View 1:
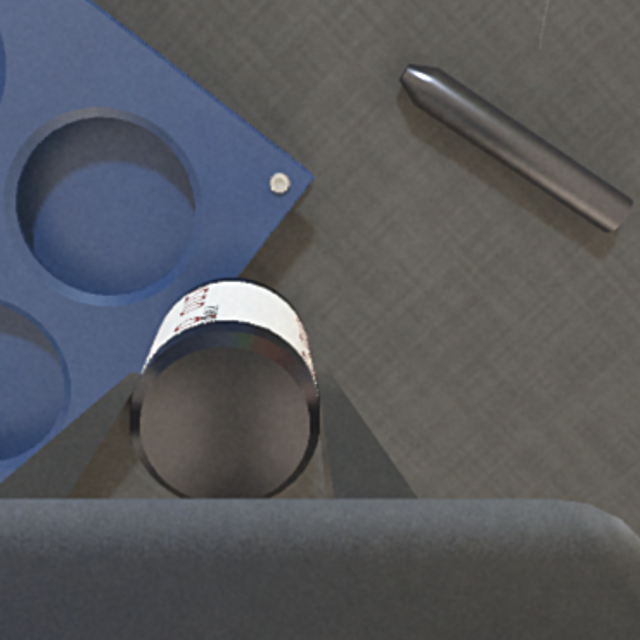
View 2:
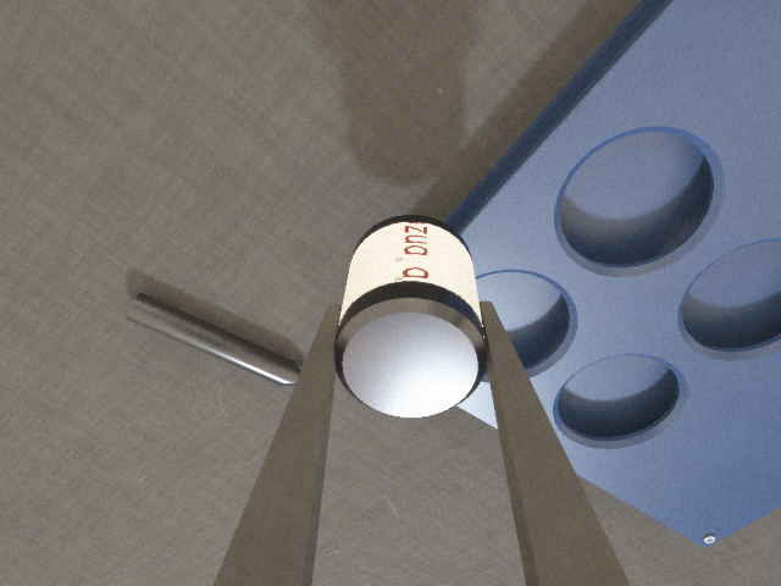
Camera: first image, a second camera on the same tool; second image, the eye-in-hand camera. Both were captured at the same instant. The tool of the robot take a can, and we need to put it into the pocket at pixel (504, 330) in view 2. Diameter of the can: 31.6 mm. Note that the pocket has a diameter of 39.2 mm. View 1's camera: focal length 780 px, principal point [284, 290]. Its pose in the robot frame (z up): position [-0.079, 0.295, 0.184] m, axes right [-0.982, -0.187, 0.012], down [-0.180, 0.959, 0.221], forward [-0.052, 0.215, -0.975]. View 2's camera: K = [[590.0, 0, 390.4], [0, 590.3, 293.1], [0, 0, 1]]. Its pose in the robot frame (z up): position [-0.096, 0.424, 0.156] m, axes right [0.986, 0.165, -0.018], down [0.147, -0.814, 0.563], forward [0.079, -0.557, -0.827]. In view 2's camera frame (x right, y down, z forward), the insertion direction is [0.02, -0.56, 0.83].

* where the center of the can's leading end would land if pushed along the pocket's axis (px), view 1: [235, 335]
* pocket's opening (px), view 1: [103, 209]
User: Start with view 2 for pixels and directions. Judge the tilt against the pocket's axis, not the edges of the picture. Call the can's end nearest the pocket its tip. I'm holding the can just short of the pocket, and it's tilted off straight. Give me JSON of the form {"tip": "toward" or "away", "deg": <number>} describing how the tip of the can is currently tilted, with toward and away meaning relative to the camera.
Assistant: {"tip": "away", "deg": 2}
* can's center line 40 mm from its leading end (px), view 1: [225, 424]
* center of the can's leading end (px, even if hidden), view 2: [411, 266]
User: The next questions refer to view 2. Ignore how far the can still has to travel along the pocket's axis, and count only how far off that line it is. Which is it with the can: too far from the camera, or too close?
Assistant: Too close to the camera, 32.5 mm.
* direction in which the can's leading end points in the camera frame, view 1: [-0.03, -0.25, 0.97]
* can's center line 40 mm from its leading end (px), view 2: [409, 364]
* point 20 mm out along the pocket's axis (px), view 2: [515, 375]
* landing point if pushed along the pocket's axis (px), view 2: [411, 249]
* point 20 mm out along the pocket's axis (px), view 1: [81, 222]
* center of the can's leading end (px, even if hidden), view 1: [233, 347]
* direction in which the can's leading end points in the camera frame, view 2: [0.04, -0.54, 0.84]
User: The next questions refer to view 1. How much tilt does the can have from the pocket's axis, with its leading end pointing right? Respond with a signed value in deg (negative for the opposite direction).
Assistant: -1
